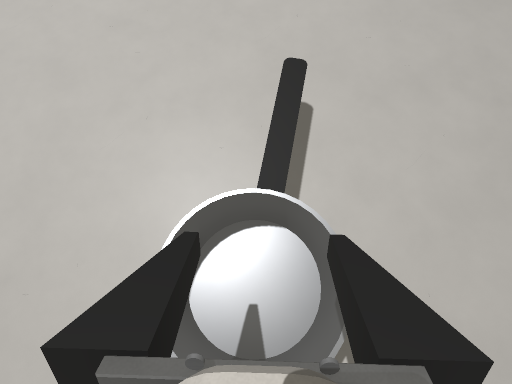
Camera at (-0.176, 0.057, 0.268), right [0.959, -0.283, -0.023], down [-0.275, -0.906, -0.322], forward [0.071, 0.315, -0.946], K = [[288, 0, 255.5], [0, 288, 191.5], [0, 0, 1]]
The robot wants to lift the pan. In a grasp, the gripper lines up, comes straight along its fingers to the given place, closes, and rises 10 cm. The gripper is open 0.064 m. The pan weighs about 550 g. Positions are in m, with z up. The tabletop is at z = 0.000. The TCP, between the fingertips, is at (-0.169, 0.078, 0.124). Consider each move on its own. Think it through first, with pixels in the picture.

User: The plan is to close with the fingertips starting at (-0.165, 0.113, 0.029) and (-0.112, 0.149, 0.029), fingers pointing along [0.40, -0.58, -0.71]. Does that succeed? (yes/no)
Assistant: Open fingertips: (256, 219) and (301, 165)
Their height above the table: 0.029 m
Way in: a finger hits the pan at (271, 128).
Answer: no

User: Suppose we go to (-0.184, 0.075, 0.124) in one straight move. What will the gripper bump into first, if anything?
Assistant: Path of the gripper's tip: (263, 243) to (236, 257)
Height above the table: 0.124 m to 0.124 m
Nothing is in the way.
Answer: Nothing

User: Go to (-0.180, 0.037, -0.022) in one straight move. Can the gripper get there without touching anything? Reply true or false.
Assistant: Path of the gripper's tip: (263, 243) to (265, 312)
Height above the table: 0.124 m to -0.022 m
After 0.082 m, a finger hits the pan at (338, 335).
Answer: false
